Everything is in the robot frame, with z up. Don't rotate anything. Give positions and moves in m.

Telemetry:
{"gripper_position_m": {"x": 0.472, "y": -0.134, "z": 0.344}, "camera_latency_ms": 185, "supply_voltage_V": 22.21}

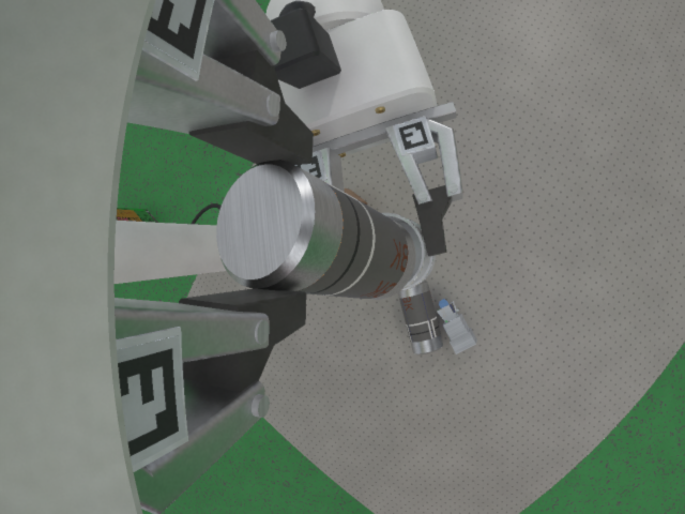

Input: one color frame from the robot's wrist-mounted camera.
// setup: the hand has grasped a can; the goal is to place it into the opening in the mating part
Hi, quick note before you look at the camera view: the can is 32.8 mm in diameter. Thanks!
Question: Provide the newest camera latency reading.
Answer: 185 ms
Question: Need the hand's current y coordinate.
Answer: -0.134 m
